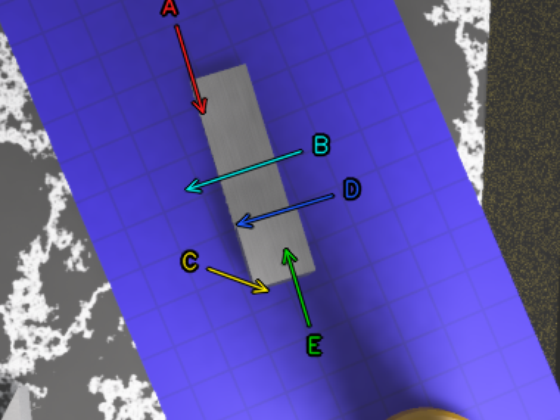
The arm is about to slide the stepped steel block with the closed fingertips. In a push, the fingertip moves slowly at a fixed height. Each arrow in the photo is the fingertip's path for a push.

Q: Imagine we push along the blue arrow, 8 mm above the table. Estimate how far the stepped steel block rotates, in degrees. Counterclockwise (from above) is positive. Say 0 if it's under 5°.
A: -41
